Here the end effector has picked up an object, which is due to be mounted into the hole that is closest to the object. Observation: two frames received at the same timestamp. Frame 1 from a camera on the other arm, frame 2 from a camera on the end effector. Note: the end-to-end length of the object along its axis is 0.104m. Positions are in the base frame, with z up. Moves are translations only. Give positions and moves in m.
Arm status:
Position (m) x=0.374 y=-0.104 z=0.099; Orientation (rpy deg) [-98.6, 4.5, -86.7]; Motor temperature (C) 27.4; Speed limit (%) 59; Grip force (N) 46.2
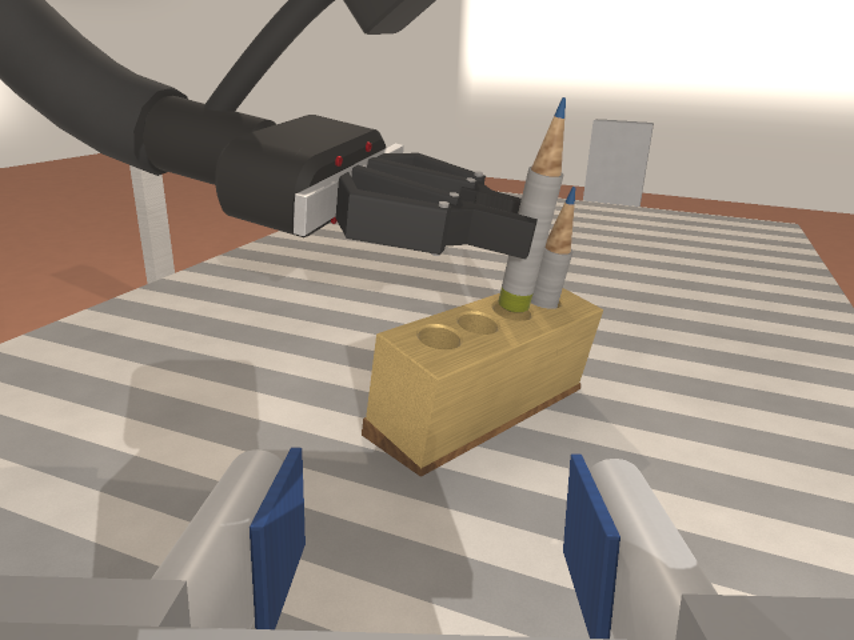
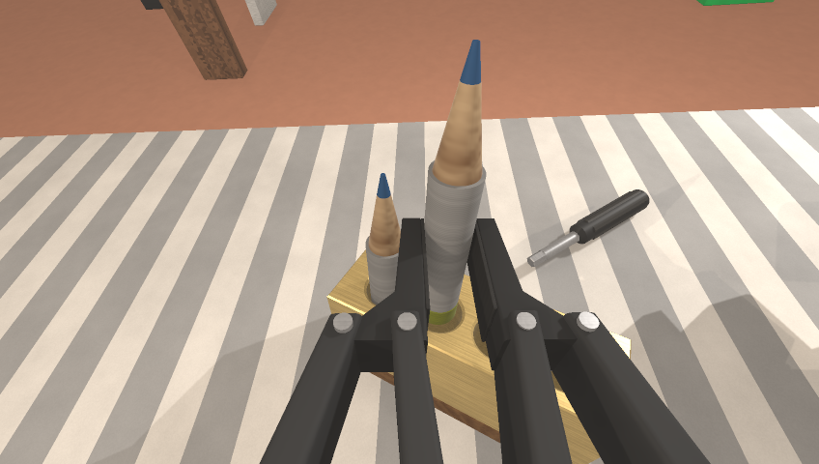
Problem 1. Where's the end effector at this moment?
x=0.374 y=-0.104 z=0.099
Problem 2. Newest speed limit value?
59%
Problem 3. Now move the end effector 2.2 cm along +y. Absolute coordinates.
x=0.374 y=-0.082 z=0.099
